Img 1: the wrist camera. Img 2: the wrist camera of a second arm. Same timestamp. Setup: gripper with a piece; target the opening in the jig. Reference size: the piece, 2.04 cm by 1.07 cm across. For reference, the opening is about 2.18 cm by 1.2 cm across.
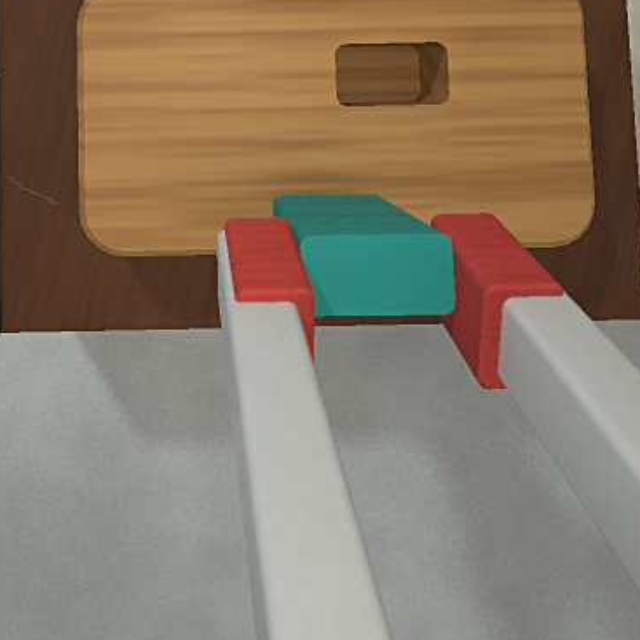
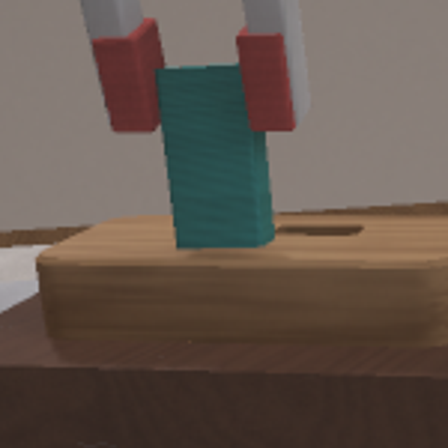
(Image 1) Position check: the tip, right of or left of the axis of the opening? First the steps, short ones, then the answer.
Tip at (328, 224), opening at (392, 74)
Gap along the axis ≈ 2.4 mm
Pushed straight in, it lands at (325, 221)
Its miss has a component of 69.6 px left
Scale that way ≈ 5.23 px/mm
Offset = 69.6 / 5.23 = 13.3 mm
So: left
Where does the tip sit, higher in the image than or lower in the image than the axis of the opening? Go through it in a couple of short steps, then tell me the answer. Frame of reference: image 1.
Tip at (328, 224), opening at (392, 74)
Gap along the axis ≈ 2.4 mm
Pushed straight in, it lands at (325, 221)
Its miss has a component of 147.3 px down in the image
Scale that way ≈ 5.28 px/mm
Offset = 147.3 / 5.28 = 27.9 mm
So: lower
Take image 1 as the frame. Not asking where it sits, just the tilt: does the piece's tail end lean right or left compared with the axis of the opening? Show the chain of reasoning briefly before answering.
Tip at (328, 224)
30 mm back along its center line: (364, 261)
If it were straight, that would be at (371, 266)
The difference has a component of 6.5 px left
At about 6.89 px/mm, that's 6.5 / 6.89 = 0.9 mm
Its tail end leans asin(0.9 / 30) = 2° that way, so its tip points right
So: left
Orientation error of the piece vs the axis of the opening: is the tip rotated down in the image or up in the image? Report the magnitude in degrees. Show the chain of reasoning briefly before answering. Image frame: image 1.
Tip at (328, 224)
30 mm back along its center line: (364, 261)
If it were straight, that would be at (371, 266)
The difference has a component of 4.7 px up in the image
At about 7.03 px/mm, that's 4.7 / 7.03 = 0.7 mm
Its tail end leans asin(0.7 / 30) = 1° that way, so its tip points down in the image
So: down, 1°
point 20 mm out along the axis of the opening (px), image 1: (428, 73)
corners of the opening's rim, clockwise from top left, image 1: (334, 44), (447, 41), (450, 104), (336, 106)
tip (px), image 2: (226, 243)
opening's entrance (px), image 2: (317, 230)
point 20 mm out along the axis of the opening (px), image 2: (312, 145)
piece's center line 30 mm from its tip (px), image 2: (210, 103)
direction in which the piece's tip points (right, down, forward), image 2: [0.06, 0.93, 0.35]
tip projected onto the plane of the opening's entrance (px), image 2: (227, 254)
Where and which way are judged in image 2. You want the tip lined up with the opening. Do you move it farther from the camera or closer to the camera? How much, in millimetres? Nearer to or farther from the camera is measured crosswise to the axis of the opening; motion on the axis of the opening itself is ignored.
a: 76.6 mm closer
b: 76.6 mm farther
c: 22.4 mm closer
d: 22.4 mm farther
d
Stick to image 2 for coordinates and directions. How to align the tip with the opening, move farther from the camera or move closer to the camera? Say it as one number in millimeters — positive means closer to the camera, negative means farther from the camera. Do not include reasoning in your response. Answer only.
-22.4
